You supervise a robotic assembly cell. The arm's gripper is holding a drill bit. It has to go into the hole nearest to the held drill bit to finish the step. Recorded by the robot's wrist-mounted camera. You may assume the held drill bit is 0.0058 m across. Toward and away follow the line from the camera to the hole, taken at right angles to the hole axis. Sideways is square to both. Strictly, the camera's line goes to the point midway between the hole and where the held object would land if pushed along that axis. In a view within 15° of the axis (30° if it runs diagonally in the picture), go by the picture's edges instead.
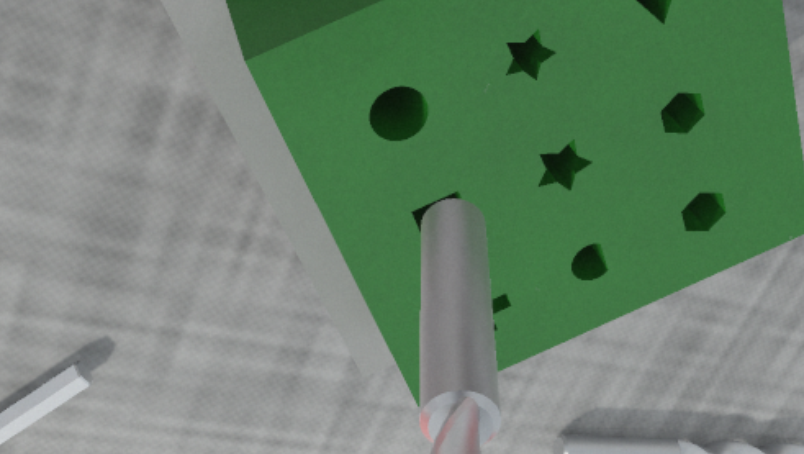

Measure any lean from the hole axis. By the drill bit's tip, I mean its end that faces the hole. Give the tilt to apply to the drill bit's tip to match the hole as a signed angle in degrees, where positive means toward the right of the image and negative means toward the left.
-13°
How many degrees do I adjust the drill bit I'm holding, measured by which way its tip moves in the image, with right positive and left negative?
-13°
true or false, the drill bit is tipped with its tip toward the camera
false
